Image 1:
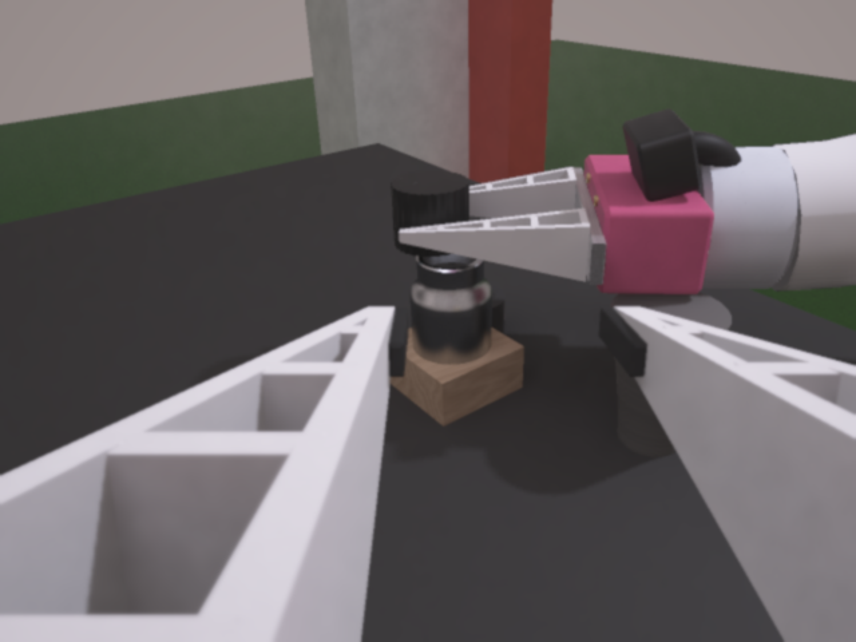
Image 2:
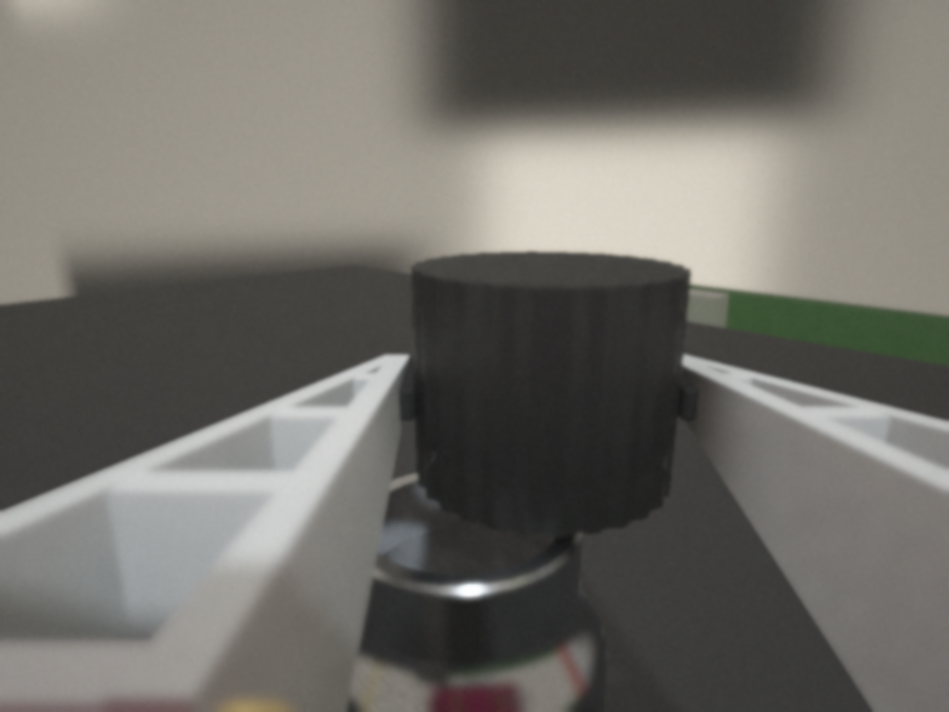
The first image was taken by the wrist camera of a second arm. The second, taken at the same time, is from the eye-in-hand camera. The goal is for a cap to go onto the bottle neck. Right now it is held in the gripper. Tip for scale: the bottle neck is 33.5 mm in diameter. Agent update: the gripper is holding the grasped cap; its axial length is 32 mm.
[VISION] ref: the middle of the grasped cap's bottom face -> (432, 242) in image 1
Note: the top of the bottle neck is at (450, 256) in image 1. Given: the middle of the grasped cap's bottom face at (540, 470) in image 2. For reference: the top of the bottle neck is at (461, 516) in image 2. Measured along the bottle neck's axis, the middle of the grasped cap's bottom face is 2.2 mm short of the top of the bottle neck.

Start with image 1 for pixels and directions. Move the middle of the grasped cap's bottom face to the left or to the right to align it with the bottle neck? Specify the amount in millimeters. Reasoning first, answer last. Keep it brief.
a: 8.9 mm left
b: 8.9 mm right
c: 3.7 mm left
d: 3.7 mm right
Bottom at (432, 242), bottle neck at (450, 256)
Gap along the axis ≈ 2.2 mm
Pushed straight on, it lands at (432, 246)
Its miss has a component of 17.7 px to the left
Scale that way ≈ 1.99 px/mm
Offset = 17.7 / 1.99 = 8.9 mm
Final answer: b

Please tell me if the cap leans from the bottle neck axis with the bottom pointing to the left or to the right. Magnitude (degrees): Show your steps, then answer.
Bottom at (432, 242)
30 mm back along its center line: (430, 184)
If it were straight, that would be at (430, 185)
The difference has a component of 0.1 px to the left
At about 2.05 px/mm, that's 0.1 / 2.05 = 0.0 mm
Its top leans asin(0.0 / 30) = 0° that way
Final answer: 0 degrees

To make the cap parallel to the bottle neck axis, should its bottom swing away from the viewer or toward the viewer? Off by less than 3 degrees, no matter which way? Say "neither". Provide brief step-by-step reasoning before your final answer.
Bottom at (432, 242)
30 mm back along its center line: (430, 184)
If it were straight, that would be at (430, 185)
The difference has a component of 0.3 px away from the viewer
At about 0.67 px/mm, that's 0.3 / 0.67 = 0.4 mm
Its top leans asin(0.4 / 30) = 1° that way, so its bottom points toward the viewer
Final answer: neither

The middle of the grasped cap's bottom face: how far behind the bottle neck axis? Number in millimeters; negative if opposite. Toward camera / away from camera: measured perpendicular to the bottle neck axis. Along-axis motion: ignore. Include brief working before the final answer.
Image 1: bottom at (432, 242), bottle neck at (450, 256)
Image 2: bottom at (540, 470), bottle neck at (461, 516)
Let g be the gap along the axis, d the offset away from image 1's camera, and s the offset to the right in image 1
s ≈ -8.9 mm
In image 1 it looks 7.3 mm out along the axis: 0.91 g + 0.41 d + 0.01 s = 7.3
In image 2 it looks 12.4 mm across the axis (right is positive): 1.0 d + 0.07 s = 12.4
Solving: g = 2.3 mm, d = 13.0 mm
Final answer: 13.0
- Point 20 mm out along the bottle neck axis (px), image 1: (449, 218)
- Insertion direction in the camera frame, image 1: [0.03, 0.87, 0.50]
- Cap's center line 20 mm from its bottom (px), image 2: (545, 345)
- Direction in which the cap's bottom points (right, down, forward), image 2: [0.00, 0.96, 0.28]
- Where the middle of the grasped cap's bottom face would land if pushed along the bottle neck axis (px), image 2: (540, 483)
